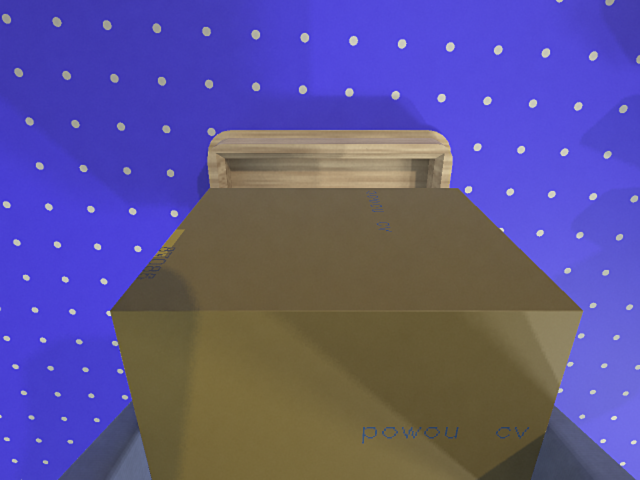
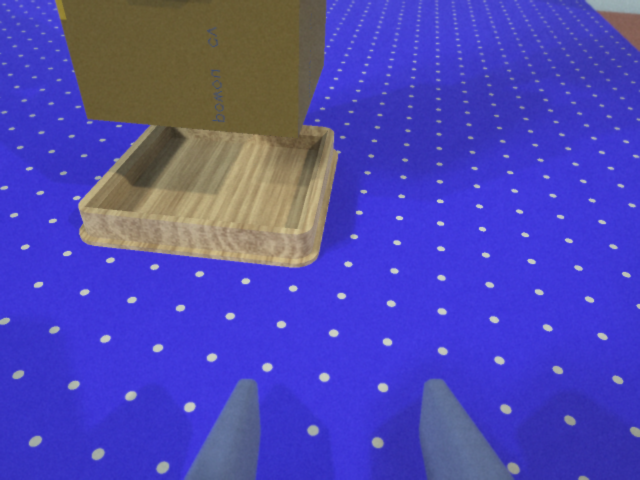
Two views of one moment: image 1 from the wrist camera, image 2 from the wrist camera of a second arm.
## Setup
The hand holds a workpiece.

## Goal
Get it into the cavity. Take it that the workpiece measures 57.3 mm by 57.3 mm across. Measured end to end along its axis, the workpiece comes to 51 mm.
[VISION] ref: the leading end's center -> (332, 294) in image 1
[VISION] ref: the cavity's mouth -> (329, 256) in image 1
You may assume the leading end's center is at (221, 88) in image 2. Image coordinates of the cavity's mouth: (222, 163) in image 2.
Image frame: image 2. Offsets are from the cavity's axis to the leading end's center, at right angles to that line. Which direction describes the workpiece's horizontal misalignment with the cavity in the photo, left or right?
Right
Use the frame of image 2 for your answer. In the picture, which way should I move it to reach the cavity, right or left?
left
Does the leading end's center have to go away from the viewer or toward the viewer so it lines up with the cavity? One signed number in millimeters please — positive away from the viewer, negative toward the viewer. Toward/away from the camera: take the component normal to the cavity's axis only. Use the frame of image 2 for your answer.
0.9
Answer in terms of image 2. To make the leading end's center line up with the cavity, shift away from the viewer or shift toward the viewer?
Away
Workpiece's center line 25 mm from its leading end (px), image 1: (335, 357)
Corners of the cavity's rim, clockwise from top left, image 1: (223, 160), (436, 160), (416, 335), (240, 335)
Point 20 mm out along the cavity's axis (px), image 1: (330, 287)
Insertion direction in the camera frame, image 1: [0.00, -0.42, 0.91]
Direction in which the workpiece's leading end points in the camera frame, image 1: [0.00, -0.42, 0.91]
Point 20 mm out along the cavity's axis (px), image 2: (217, 107)
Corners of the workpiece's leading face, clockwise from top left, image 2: (87, 119), (166, 52), (324, 65), (298, 138)
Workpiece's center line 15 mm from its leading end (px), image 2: (216, 38)
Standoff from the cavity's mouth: 26.5 mm
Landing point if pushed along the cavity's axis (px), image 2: (228, 164)
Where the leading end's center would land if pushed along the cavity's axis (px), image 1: (329, 250)
